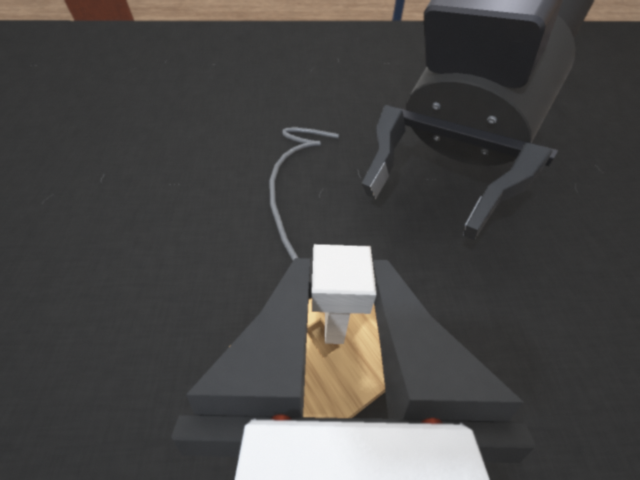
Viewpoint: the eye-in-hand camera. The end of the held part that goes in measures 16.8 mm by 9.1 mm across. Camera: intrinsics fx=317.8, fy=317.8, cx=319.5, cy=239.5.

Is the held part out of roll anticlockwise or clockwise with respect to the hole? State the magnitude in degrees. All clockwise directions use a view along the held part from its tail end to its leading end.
35° clockwise
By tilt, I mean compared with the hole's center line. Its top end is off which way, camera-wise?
Away from the camera.
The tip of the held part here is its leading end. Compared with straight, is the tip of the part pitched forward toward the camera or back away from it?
The tip is pitched forward toward the camera.
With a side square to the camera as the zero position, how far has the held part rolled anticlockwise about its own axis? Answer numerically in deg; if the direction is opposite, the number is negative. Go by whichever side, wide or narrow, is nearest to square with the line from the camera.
9
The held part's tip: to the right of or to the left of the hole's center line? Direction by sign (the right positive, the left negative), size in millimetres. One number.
6
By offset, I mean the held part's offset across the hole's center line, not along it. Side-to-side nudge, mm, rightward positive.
-6 mm
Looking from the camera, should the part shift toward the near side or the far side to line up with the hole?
Near side
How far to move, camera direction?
2 mm toward the camera.
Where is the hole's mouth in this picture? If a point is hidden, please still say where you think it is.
[322, 337]
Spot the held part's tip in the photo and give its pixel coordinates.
[334, 327]
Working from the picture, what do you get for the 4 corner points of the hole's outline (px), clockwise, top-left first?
[305, 328], [320, 319], [339, 346], [323, 357]
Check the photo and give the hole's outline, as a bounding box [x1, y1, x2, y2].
[305, 319, 339, 357]
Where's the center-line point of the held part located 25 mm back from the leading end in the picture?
[338, 301]
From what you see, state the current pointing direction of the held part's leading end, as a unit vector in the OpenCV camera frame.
[-0.04, 0.68, 0.74]
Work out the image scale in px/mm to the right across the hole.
1.9
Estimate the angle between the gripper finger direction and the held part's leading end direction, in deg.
78
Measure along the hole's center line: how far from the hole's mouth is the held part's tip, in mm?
10 mm
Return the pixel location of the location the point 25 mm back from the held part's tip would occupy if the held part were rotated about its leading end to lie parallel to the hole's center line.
[337, 305]
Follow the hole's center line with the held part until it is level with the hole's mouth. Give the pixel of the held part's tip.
[333, 334]
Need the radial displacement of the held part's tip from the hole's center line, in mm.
6
